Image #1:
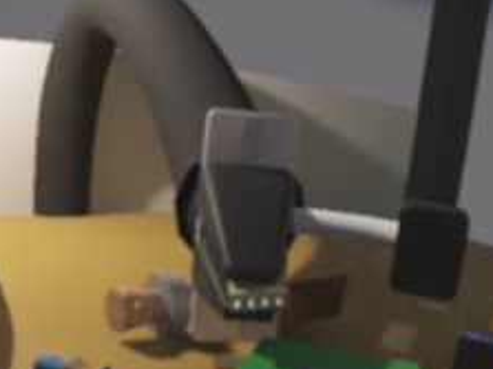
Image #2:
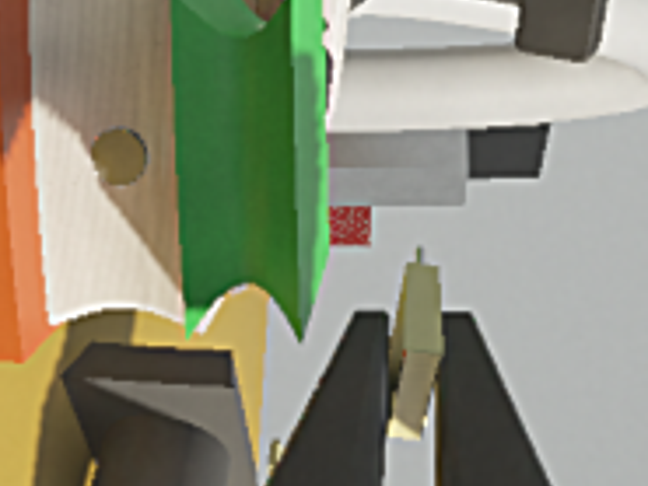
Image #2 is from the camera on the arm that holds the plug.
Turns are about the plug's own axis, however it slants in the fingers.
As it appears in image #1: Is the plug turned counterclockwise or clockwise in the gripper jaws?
Counterclockwise
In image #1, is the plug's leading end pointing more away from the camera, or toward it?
Toward
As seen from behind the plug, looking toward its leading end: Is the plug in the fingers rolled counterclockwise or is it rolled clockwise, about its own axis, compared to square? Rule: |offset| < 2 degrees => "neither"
Clockwise
